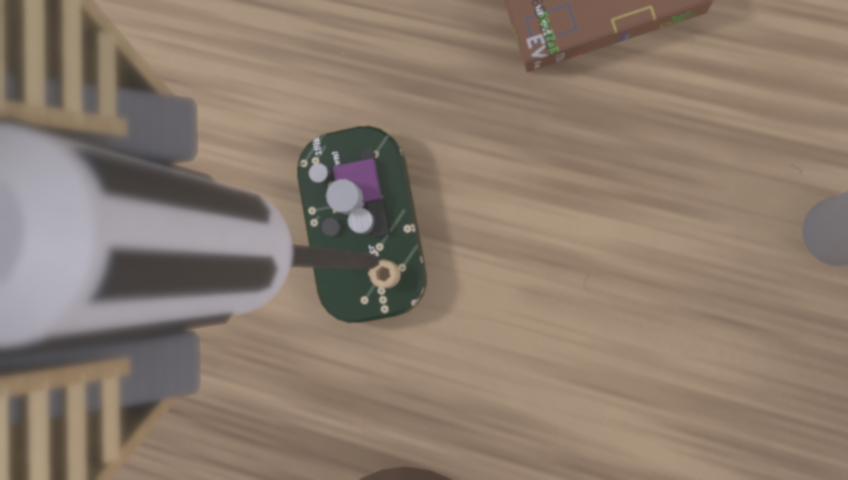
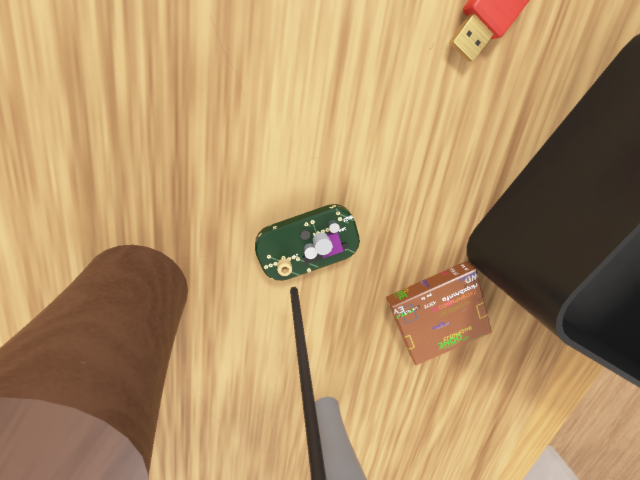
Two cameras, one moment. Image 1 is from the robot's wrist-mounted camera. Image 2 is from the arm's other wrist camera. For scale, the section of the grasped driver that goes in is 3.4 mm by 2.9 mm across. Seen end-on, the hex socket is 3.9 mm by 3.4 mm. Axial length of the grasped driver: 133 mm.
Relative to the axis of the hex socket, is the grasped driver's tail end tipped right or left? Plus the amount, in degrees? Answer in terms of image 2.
left, 1 degree

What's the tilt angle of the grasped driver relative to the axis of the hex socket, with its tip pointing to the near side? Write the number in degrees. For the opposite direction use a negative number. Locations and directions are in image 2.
0

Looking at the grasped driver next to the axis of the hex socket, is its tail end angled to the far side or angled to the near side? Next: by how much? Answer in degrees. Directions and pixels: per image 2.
0 degrees

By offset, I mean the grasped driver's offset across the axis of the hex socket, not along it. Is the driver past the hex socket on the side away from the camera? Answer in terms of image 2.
Yes

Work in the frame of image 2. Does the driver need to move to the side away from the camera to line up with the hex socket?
No

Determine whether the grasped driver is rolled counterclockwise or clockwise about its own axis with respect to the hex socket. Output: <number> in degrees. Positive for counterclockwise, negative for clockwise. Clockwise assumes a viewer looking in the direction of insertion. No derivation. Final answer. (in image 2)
-10

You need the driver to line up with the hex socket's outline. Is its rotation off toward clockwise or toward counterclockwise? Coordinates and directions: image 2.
It's off toward clockwise.

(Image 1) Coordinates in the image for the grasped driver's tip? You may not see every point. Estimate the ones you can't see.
(373, 261)

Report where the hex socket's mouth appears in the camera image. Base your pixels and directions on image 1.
(382, 273)

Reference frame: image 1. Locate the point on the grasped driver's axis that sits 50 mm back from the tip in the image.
(311, 256)

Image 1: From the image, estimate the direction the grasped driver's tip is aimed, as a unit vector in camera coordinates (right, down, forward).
[0.14, 0.04, 0.99]

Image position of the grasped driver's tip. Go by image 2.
(293, 289)

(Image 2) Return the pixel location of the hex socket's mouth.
(285, 270)

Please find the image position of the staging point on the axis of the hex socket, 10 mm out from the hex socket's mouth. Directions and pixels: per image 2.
(286, 281)

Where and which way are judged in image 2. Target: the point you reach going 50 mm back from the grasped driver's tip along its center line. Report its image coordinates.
(305, 381)

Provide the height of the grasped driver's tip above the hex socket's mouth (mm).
16.1 mm

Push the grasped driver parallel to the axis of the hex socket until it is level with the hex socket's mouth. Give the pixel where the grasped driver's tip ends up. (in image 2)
(290, 271)

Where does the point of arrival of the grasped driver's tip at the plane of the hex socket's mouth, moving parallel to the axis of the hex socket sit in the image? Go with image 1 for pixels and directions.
(387, 263)

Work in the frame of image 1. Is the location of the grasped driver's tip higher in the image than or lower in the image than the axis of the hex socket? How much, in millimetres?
higher, 2.4 mm

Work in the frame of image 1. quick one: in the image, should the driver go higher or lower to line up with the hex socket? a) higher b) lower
b

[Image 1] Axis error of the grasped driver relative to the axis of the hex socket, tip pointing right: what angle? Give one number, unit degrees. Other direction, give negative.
0

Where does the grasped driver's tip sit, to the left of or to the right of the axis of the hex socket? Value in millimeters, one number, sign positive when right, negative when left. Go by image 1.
1.0

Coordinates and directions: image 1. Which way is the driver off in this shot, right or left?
It's off to the right.
